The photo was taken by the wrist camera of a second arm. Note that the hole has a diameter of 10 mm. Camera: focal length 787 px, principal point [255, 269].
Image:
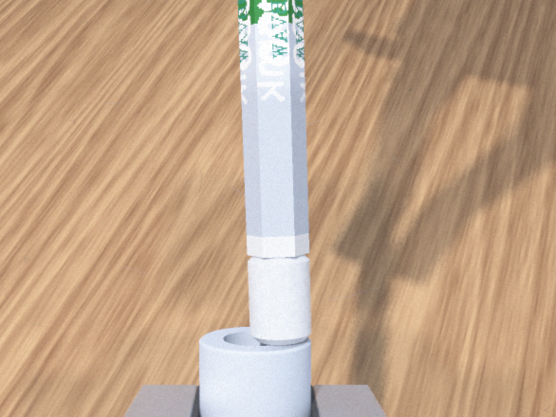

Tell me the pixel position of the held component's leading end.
[281, 339]

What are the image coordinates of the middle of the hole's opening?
[255, 338]

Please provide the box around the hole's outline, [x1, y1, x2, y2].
[223, 331, 287, 346]

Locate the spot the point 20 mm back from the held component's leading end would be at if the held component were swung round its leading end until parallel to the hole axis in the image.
[281, 208]

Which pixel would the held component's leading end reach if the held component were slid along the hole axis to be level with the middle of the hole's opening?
[281, 340]

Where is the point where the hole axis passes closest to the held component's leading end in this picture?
[255, 336]

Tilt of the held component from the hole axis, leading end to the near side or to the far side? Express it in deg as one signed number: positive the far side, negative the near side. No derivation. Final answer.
0

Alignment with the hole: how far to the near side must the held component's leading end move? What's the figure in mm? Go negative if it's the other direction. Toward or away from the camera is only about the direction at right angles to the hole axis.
-1.5

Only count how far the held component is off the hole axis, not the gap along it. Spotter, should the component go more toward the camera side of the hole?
No

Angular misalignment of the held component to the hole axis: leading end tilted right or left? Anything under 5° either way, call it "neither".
neither

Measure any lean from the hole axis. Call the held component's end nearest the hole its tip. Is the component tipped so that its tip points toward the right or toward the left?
Its tip points toward the right.

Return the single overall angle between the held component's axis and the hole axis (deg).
2
